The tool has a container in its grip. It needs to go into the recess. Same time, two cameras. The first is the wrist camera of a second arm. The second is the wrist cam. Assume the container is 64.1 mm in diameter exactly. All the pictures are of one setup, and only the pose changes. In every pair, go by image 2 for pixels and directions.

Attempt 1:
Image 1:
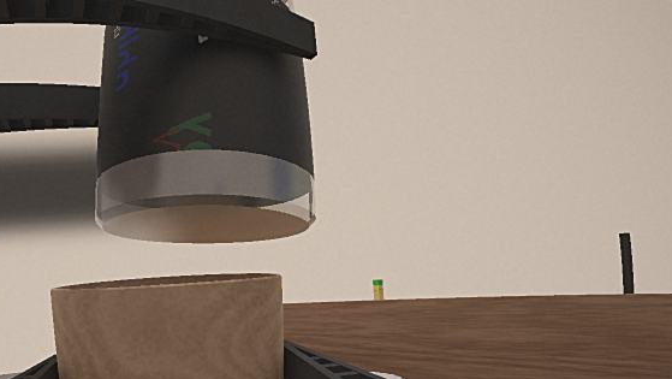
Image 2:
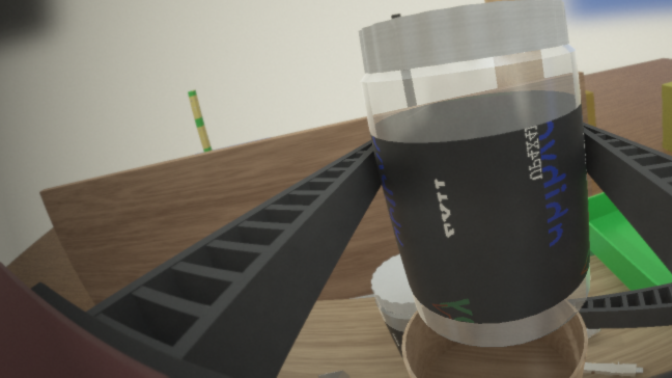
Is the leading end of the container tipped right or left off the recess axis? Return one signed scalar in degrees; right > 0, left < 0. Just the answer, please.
4

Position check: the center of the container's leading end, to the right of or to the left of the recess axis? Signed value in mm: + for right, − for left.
4.2

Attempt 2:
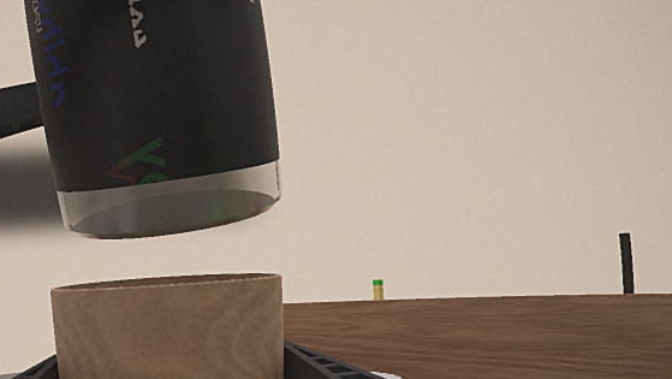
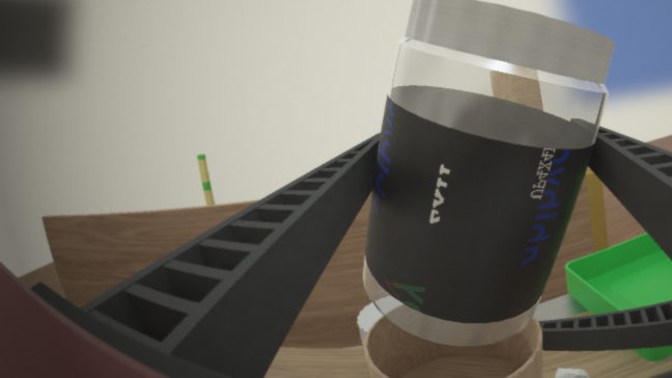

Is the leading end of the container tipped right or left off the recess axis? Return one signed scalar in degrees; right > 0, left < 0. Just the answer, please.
-15

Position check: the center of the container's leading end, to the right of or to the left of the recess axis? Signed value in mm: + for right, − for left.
1.8

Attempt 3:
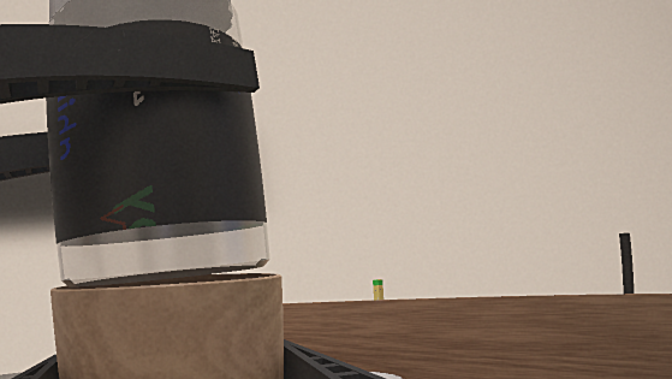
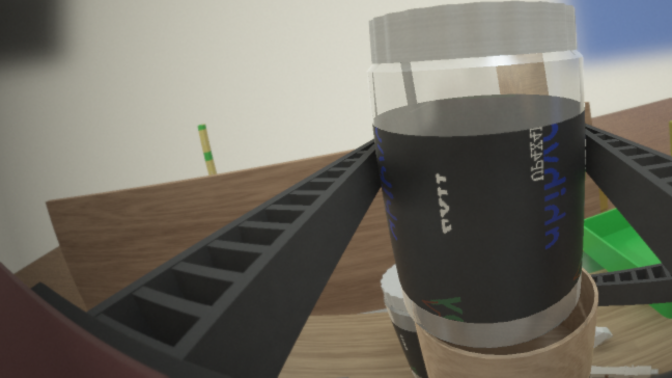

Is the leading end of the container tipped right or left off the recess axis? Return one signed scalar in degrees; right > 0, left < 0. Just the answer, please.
0

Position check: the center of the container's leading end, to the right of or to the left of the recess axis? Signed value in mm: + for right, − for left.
-4.5

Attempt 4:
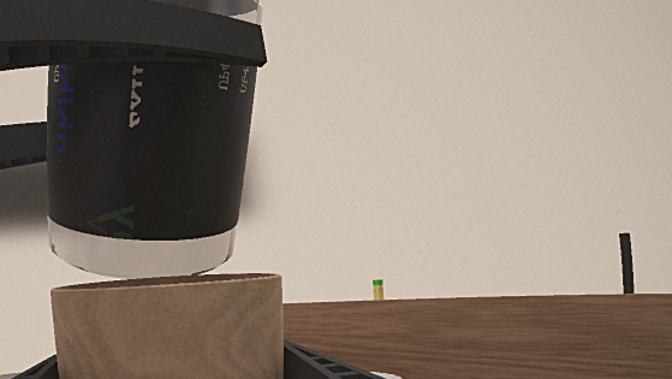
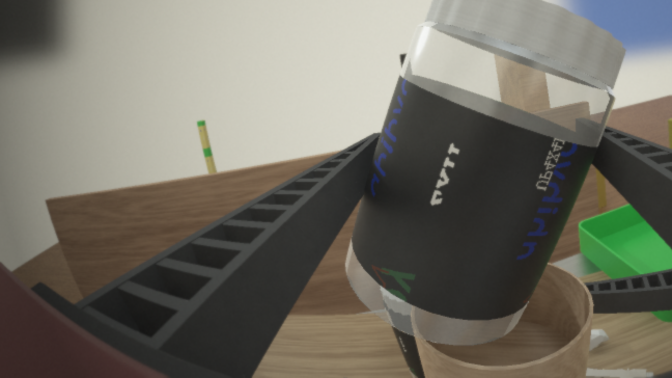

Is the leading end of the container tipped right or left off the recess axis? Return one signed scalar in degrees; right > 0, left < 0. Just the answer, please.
-24

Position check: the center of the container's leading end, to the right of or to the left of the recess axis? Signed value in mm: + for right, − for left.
-23.5

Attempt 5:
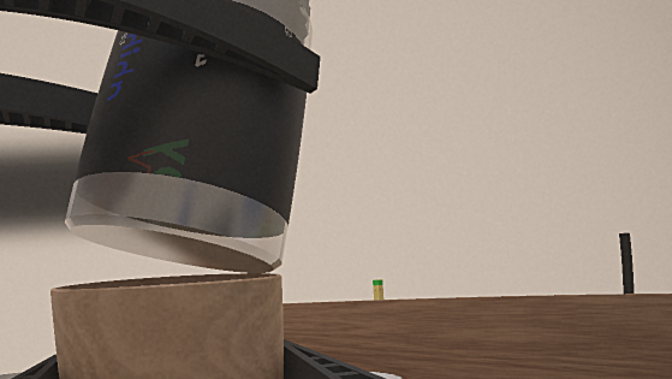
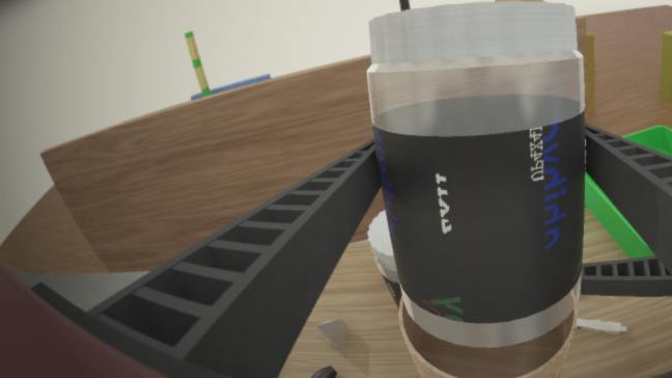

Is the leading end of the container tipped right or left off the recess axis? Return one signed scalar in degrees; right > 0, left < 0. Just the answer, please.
2

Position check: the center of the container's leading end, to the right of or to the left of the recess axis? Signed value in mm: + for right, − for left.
1.8

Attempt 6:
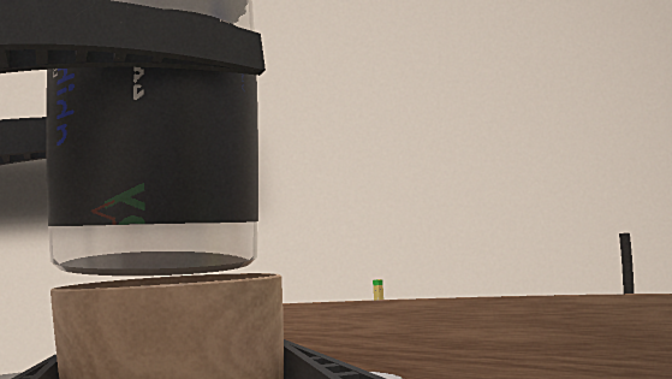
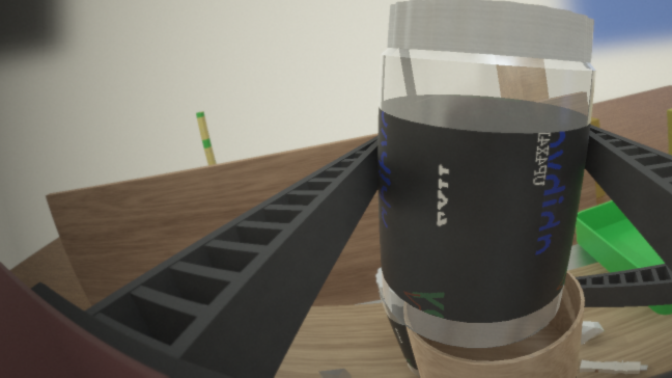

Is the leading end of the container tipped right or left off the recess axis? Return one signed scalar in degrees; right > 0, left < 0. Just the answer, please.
-8

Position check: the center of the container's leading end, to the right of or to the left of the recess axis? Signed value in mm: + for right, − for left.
-7.5
